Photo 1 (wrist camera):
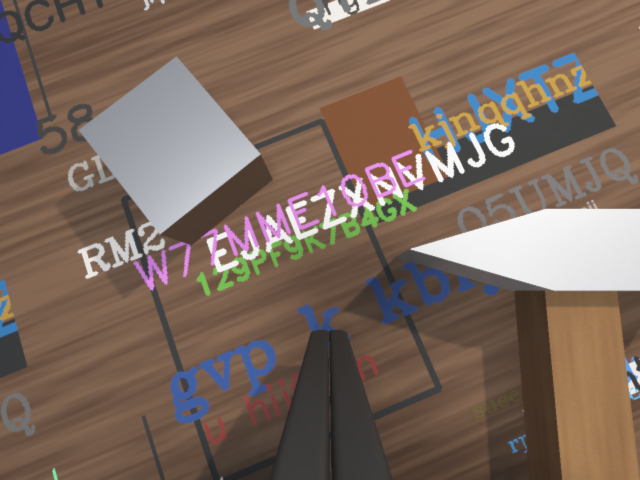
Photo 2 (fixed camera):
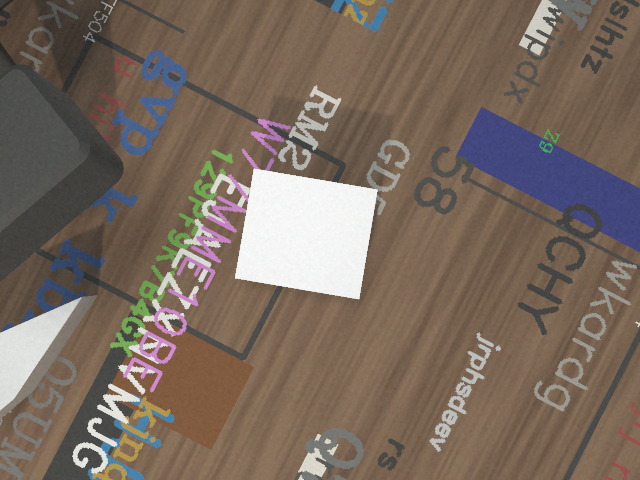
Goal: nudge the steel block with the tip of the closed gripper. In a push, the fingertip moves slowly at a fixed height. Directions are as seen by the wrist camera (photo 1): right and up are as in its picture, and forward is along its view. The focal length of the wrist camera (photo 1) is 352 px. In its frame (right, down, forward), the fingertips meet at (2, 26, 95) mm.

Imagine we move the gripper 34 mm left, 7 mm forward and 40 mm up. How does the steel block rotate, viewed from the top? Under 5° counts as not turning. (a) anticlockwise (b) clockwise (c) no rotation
c
